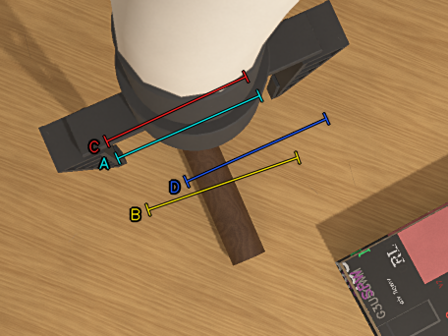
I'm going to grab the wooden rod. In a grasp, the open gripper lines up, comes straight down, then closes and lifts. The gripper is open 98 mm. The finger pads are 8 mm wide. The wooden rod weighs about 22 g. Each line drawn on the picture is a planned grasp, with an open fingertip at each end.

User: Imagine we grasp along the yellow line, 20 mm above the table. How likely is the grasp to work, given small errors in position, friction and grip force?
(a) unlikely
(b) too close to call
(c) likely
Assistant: a
